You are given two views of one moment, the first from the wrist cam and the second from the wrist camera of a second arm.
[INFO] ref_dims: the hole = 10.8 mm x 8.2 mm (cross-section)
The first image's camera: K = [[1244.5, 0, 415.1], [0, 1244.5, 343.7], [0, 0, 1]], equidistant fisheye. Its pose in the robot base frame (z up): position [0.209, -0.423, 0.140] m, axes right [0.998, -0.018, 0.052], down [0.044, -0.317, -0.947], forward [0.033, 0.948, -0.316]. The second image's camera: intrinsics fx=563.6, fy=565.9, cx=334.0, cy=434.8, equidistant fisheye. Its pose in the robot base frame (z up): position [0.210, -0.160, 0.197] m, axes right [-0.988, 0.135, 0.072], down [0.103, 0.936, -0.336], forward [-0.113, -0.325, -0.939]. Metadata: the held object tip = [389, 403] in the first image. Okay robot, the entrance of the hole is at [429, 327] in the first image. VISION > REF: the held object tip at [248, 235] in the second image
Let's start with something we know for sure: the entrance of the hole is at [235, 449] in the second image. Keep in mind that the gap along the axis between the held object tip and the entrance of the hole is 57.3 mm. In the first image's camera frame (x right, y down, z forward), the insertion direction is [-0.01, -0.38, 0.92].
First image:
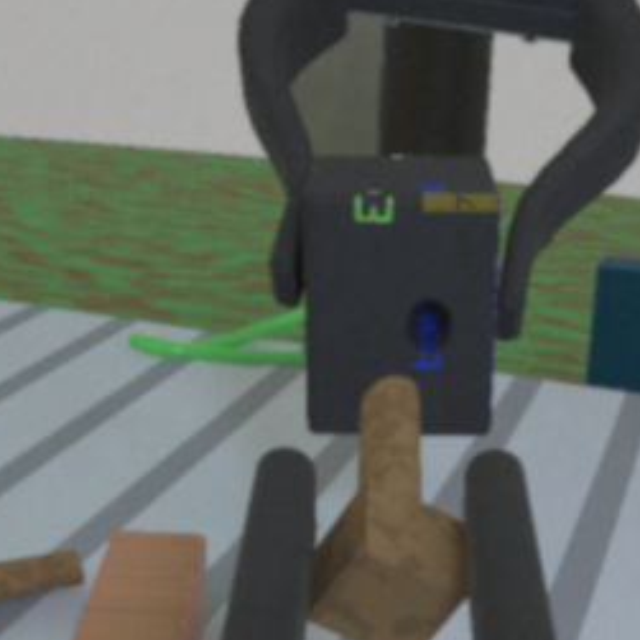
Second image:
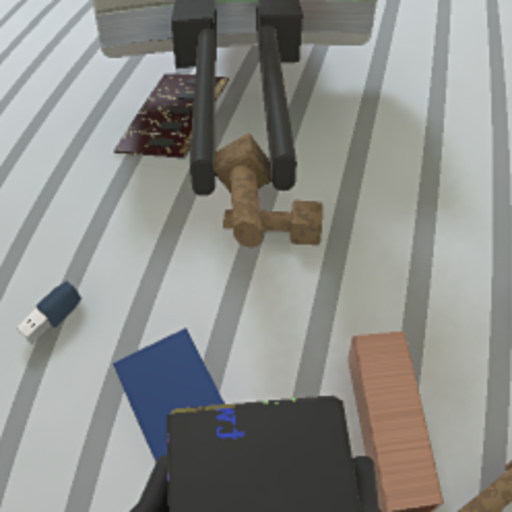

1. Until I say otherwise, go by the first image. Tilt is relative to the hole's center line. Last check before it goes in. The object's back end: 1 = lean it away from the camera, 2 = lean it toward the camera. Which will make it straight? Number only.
2
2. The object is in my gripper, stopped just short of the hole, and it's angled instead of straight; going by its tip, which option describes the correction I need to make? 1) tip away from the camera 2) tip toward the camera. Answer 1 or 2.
1
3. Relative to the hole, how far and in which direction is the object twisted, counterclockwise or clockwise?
It's twisted 31° clockwise.
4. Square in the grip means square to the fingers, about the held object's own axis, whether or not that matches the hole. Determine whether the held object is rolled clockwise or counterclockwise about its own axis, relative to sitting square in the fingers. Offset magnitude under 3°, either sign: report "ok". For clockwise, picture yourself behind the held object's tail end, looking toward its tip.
Clockwise
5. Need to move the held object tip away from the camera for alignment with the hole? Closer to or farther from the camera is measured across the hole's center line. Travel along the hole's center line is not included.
Yes
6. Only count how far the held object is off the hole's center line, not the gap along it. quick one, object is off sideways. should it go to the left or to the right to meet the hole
to the right
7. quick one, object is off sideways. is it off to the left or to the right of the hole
to the left
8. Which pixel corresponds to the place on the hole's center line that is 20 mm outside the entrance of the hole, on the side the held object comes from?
[432, 371]
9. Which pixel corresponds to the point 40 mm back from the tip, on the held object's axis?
[389, 593]
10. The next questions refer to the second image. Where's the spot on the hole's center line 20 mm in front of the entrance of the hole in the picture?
[229, 376]
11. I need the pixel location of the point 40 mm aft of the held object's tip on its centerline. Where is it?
[242, 160]
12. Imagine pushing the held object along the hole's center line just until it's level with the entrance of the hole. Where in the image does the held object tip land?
[264, 426]
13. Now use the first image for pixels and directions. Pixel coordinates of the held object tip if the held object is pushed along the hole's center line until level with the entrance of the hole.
[391, 268]
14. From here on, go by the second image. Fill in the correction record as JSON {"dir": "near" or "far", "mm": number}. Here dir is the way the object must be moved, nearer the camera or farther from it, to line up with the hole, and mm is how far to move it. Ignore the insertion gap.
{"dir": "far", "mm": 11.5}
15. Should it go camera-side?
No.
